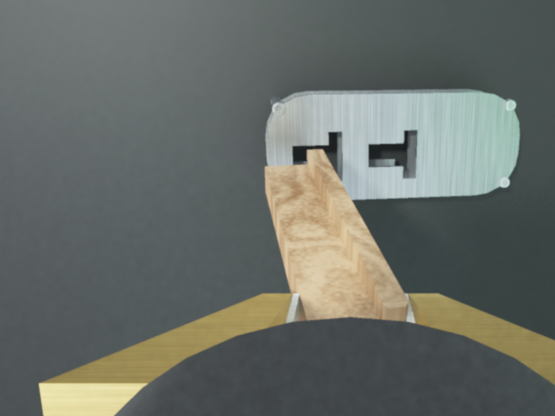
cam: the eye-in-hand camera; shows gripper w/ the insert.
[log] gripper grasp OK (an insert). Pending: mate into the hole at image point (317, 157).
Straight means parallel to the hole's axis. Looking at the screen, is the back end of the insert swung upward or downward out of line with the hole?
downward

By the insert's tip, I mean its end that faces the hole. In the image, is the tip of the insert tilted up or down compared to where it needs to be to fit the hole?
up

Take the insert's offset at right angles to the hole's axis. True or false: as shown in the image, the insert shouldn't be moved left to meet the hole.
True

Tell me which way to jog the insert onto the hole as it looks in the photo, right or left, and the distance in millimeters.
Right, 12 millimeters

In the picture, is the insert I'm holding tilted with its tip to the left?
Yes

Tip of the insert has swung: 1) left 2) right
1
